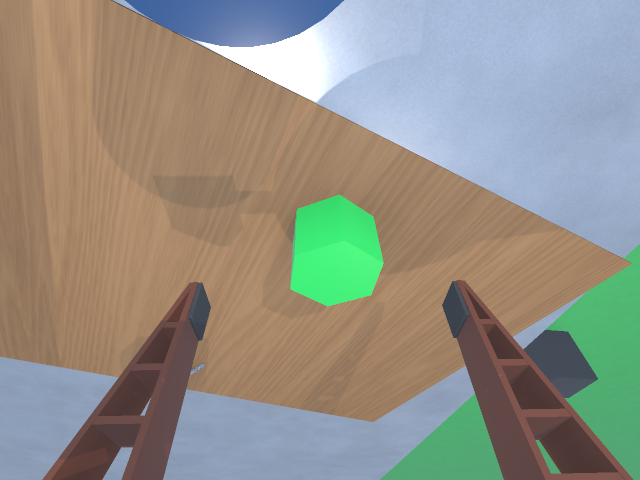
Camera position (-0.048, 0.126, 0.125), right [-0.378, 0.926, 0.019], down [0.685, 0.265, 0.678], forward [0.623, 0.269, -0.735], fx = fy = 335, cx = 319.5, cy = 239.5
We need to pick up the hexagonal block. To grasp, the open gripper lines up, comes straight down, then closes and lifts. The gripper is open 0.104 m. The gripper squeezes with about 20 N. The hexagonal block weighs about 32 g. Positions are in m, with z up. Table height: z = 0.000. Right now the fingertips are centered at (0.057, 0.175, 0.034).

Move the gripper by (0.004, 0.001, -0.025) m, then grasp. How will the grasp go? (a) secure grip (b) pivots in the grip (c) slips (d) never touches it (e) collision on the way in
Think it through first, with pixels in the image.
Open fingertips: (219, 260) and (428, 259)
Their height above the table: 0.009 m
Way in: clear.
The fingers overlap it by 0.022 m from their tips.
Width at the pads: 0.036 m
Once gripped, the pads press on it head-on.
Weight: about 32 g
Center of mass: (333, 251), 0.013 m horizontally from the middle of where it's gripped
The pads can hold that.
Answer: a
